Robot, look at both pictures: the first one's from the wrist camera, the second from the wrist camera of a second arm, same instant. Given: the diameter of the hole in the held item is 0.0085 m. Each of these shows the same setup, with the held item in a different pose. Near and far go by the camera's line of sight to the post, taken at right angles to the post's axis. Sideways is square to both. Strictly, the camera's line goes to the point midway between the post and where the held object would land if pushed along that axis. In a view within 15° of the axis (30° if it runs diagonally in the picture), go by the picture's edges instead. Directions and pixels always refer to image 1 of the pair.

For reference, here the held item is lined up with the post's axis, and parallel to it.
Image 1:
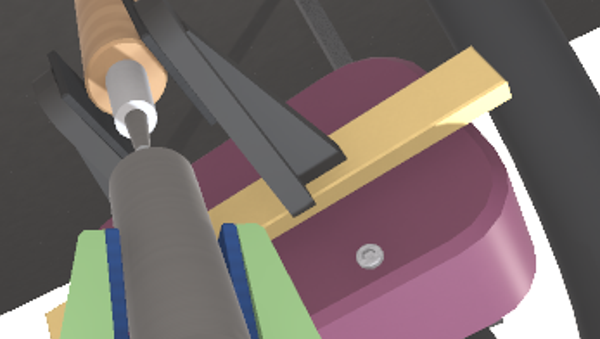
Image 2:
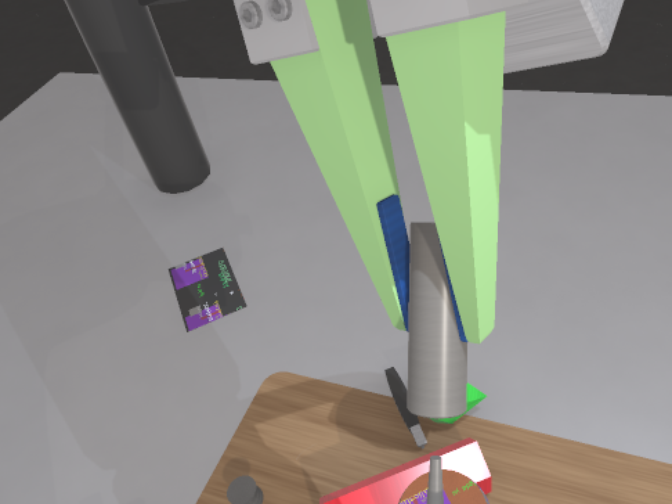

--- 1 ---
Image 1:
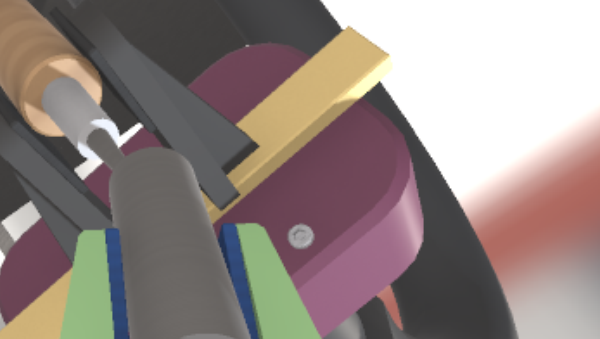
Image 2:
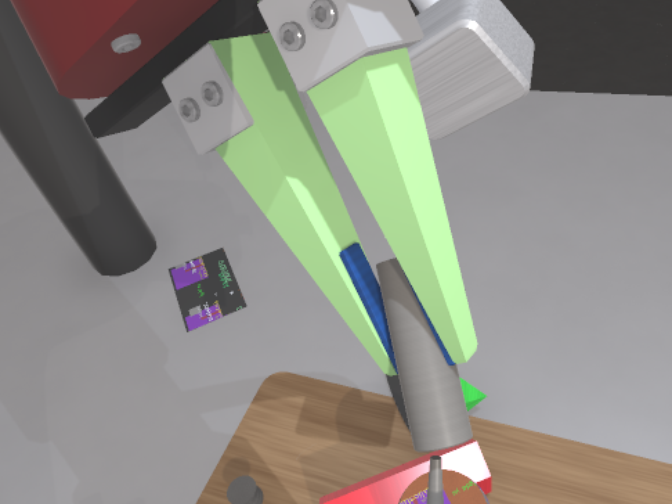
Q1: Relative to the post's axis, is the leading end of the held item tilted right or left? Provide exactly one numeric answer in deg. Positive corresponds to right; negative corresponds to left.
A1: 14
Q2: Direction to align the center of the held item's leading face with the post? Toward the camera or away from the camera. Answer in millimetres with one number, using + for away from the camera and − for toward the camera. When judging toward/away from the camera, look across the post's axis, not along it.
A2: -1.7
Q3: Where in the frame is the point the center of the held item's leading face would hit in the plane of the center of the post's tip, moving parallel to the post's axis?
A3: (141, 173)

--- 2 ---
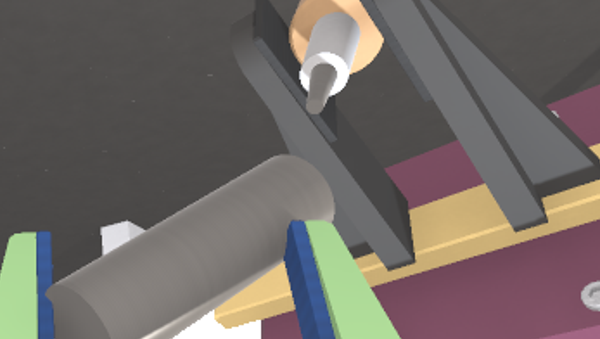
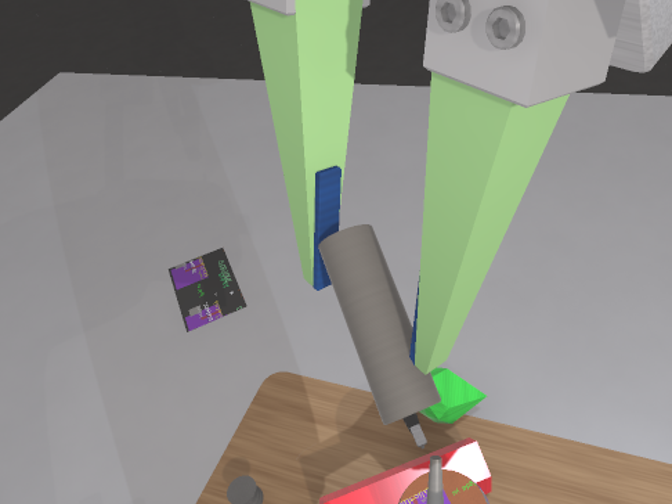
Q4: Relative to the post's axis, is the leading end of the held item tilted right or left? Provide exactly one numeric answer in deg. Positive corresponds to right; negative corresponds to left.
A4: 28
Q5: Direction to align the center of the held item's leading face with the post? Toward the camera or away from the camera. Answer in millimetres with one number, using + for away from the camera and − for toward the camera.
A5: -7.6
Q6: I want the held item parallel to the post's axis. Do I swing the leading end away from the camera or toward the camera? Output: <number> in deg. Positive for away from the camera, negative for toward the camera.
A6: 5
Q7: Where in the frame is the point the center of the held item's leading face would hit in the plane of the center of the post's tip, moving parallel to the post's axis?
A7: (306, 157)

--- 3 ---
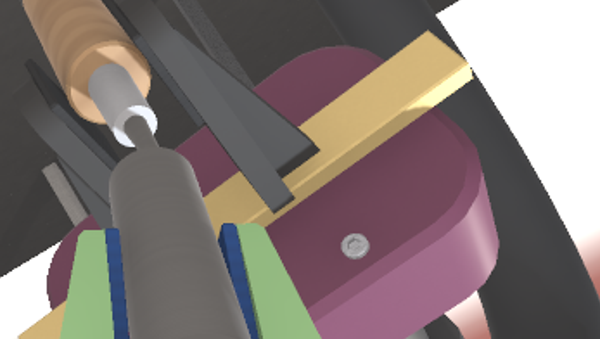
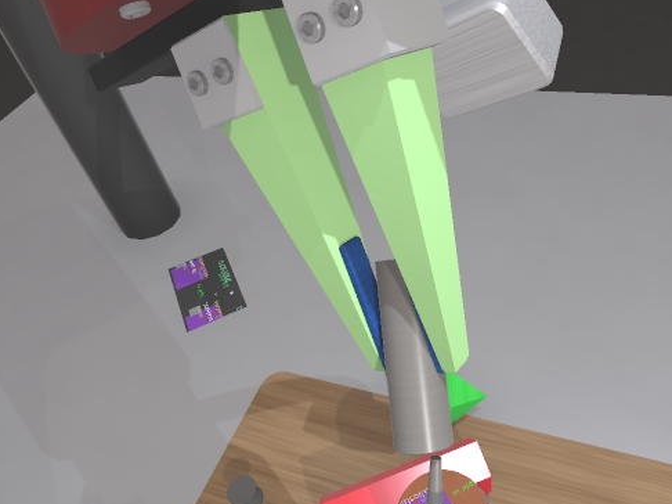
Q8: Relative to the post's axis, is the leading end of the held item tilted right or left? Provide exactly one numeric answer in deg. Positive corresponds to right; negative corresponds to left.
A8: 8
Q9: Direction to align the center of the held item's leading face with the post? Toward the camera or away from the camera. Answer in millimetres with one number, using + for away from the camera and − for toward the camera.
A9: -1.4
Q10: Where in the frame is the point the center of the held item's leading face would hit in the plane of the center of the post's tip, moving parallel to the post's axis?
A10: (146, 175)

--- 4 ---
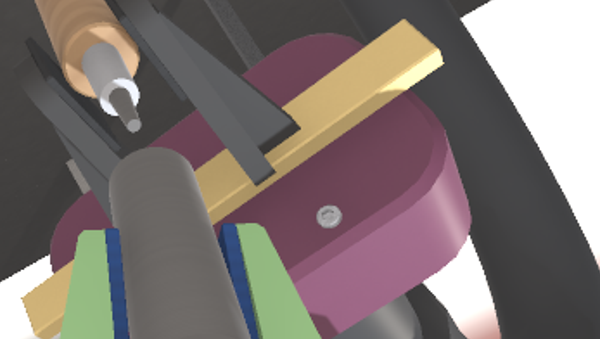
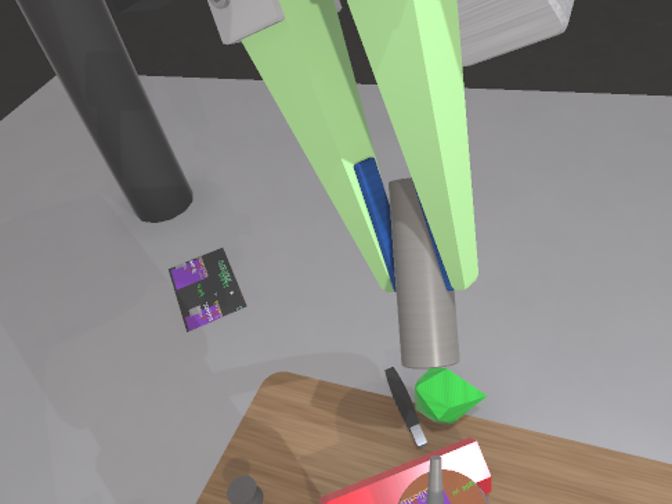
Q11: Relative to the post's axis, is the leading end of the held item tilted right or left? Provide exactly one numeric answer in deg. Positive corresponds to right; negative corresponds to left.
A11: 6
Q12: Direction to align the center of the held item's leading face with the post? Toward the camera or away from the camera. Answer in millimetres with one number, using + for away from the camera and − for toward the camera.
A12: 0.8
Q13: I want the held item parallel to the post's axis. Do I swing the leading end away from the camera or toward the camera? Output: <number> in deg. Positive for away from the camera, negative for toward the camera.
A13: -3
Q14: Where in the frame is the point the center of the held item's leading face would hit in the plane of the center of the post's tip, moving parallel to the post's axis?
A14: (123, 126)

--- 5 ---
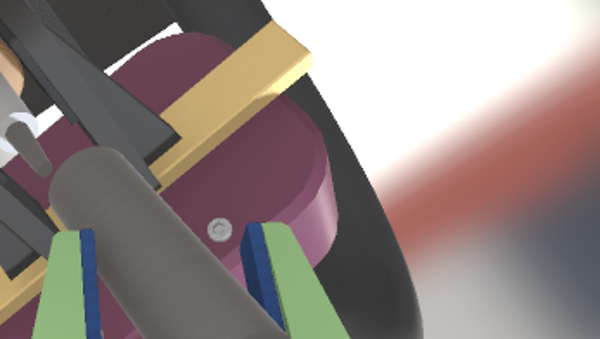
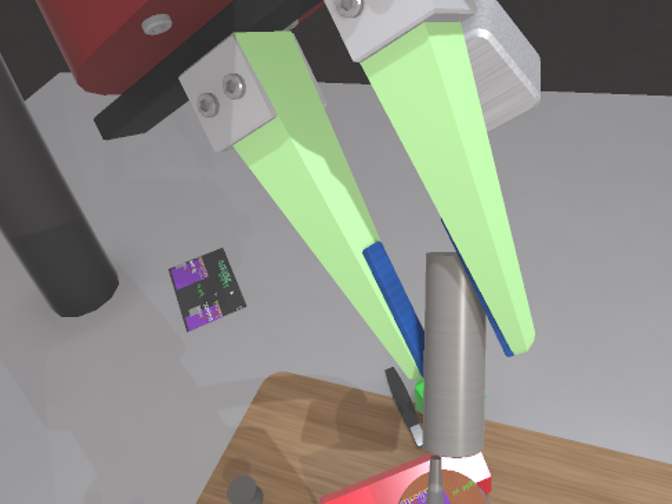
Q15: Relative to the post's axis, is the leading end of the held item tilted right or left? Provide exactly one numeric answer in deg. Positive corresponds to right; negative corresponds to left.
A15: 0
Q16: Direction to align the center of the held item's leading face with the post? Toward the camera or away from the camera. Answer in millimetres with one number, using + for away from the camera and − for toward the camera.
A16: -3.5
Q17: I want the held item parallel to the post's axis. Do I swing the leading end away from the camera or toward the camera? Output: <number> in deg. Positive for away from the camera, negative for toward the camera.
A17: 0
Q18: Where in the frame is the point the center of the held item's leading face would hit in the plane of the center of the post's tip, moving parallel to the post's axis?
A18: (77, 170)
